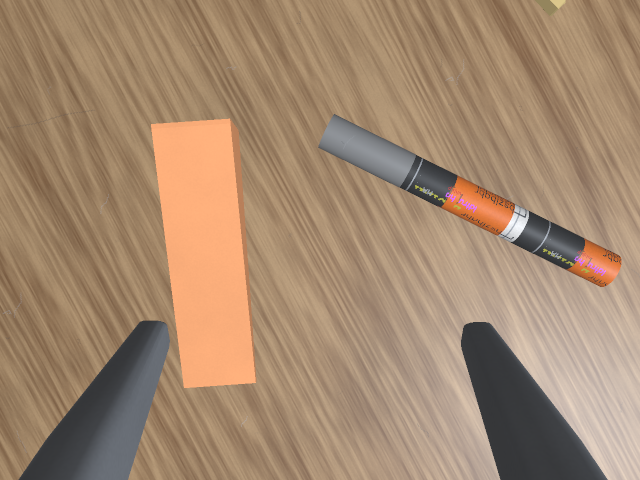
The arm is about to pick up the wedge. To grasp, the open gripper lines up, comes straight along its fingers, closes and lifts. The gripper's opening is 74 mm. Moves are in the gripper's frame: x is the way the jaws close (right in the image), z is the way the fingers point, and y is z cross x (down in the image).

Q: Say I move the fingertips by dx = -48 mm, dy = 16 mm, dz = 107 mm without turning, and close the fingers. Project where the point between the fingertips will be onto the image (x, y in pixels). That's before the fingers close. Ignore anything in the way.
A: [206, 201]

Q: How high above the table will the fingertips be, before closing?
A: 12 mm

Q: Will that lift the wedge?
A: Yes

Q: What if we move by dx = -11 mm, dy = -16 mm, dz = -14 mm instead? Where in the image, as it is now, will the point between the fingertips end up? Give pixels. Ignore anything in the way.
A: [266, 321]

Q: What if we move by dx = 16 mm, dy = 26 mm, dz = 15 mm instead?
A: [369, 369]

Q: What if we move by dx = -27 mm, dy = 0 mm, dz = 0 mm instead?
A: [207, 333]

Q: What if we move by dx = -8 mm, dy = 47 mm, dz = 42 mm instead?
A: [291, 360]
